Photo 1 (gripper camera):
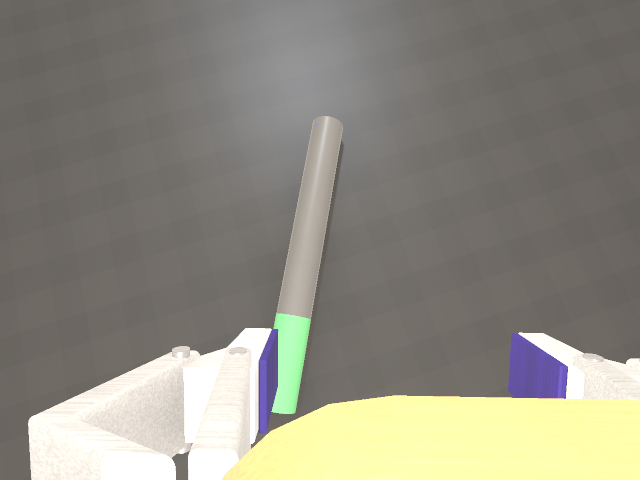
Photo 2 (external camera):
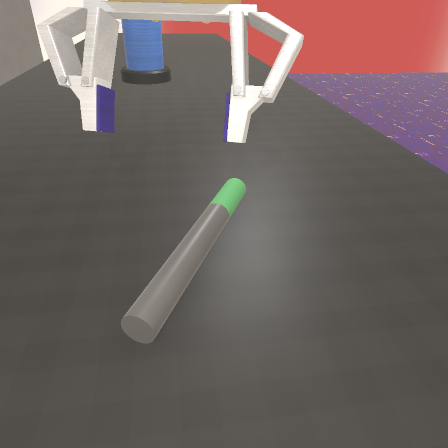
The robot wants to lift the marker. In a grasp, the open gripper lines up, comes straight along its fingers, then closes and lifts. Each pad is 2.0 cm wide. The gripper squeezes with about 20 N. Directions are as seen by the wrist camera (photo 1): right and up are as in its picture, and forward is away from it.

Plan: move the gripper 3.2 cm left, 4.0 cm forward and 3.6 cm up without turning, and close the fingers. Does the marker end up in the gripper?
No
